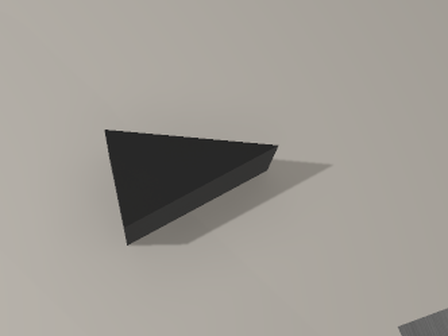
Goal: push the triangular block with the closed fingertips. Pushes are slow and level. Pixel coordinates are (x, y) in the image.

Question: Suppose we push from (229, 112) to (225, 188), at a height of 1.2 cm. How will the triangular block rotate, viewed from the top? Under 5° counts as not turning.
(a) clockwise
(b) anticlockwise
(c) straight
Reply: a

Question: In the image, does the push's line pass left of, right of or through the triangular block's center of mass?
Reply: Right of it

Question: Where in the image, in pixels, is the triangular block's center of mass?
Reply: (168, 179)

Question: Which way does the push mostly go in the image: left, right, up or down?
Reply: down
